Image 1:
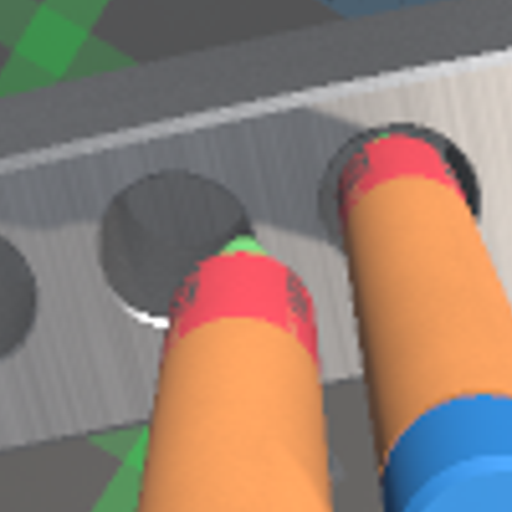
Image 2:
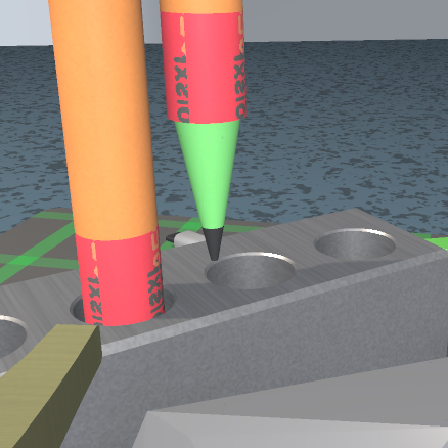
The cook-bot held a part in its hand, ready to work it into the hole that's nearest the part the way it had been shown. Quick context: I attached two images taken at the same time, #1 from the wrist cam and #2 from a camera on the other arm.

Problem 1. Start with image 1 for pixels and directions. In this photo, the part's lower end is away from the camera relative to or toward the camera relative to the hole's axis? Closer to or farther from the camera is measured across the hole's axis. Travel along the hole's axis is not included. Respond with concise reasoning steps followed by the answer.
Image 1: leading end at (244, 236), hole at (175, 250)
Image 2: leading end at (214, 259), hole at (250, 269)
Let g be the gap along the axis, d the offset away from image 1's camera, and s the offset to the right in image 1
s ≈ 9.2 mm
In image 1 it looks -3.3 mm out along the axis: 0.3 g + 0.95 d - 0.06 s = -3.3
In image 2 it looks 2.8 mm out along the axis: 0.92 g + 0.4 d - 0.06 s = 2.8
Solving: g = 5.7 mm, d = -4.7 mm
Answer: toward

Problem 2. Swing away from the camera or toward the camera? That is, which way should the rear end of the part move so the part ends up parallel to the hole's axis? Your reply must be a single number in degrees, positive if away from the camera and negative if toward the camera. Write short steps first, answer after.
If it were straight, the part would be seen about 17° from end-on
It's seen about 17° from end-on
Its rear end leans 17 - 17 = 0°
Answer: 0
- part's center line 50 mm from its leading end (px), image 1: (239, 372)
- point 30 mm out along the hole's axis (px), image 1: (163, 323)
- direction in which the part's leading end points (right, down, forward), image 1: [-0.01, -0.42, 0.91]
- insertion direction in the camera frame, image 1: [-0.01, -0.42, 0.91]
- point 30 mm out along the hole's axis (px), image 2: (247, 151)
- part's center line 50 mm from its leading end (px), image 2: (203, 41)
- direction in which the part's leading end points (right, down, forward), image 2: [-0.02, 0.94, 0.33]
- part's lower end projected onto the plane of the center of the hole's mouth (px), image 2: (215, 281)
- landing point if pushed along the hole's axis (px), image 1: (245, 225)
